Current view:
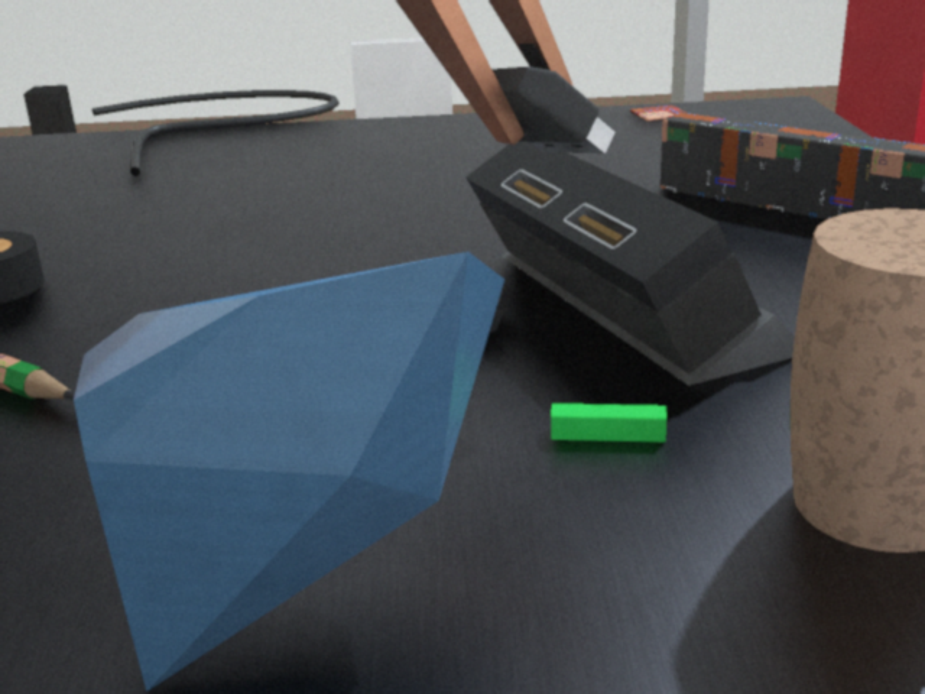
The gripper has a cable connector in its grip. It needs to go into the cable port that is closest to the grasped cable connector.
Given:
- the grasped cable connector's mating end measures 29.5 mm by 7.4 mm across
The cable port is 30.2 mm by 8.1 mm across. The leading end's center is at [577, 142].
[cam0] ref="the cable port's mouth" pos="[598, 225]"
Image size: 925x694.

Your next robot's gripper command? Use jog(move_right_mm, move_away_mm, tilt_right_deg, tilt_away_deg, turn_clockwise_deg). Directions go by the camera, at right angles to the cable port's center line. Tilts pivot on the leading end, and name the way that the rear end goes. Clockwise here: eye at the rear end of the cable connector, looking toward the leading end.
jog(-5.9, -2.4, 19, 9, 15)
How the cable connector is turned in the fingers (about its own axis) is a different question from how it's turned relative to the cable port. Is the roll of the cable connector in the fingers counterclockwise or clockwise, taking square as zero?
counterclockwise
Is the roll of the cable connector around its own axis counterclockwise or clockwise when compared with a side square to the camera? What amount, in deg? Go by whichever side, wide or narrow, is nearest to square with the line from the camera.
counterclockwise, 23°
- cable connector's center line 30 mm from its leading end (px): [509, 88]
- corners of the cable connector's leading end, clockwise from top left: [551, 131], [615, 131], [605, 154], [541, 152]
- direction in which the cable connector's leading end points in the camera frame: [0.71, 0.40, 0.58]
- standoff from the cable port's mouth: 28 mm
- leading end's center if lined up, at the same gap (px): [561, 155]
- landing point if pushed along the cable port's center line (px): [613, 212]
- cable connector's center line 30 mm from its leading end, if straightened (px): [534, 59]
